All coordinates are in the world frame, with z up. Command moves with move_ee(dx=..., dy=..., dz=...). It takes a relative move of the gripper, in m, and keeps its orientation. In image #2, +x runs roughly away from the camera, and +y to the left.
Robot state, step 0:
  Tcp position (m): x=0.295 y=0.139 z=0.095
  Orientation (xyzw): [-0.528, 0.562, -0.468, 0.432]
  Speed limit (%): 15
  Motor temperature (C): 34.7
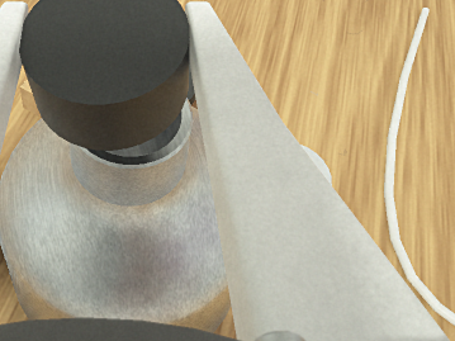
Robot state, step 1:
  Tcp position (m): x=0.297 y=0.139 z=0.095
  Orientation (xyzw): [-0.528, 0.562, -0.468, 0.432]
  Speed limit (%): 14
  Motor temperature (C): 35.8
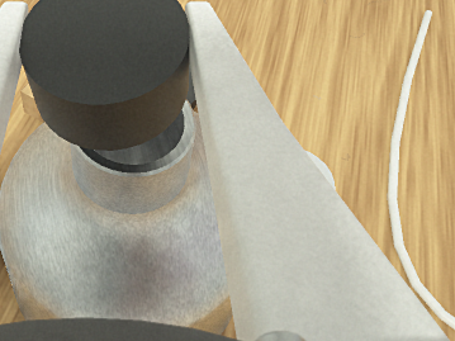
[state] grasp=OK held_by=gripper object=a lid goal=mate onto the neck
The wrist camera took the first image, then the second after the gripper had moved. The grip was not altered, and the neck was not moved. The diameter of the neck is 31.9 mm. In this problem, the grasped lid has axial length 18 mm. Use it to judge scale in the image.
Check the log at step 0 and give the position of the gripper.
x=0.295 y=0.139 z=0.095
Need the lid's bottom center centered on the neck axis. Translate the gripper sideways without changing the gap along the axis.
move_ee(dx=-0.003, dy=-0.005, dz=0.000)
